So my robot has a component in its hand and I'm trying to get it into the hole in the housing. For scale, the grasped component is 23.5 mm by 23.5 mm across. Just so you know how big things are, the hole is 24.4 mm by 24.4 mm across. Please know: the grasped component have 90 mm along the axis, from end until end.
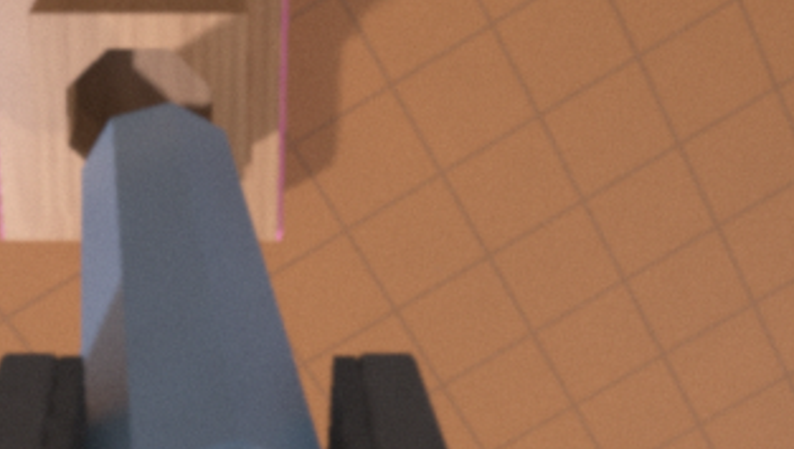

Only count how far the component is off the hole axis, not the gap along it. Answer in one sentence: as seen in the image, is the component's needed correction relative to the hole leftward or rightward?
Its needed correction is leftward.

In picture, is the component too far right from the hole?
Yes

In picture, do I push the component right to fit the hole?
No

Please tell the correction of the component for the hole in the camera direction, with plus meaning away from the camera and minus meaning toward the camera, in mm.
-5.1 mm

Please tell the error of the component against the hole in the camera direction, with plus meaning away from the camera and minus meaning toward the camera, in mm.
+5.1 mm

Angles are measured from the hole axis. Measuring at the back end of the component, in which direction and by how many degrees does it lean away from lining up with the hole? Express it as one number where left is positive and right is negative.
-5.4°

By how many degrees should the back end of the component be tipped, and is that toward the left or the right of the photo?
5.4°, toward the left.

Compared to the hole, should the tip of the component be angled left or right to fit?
Right.
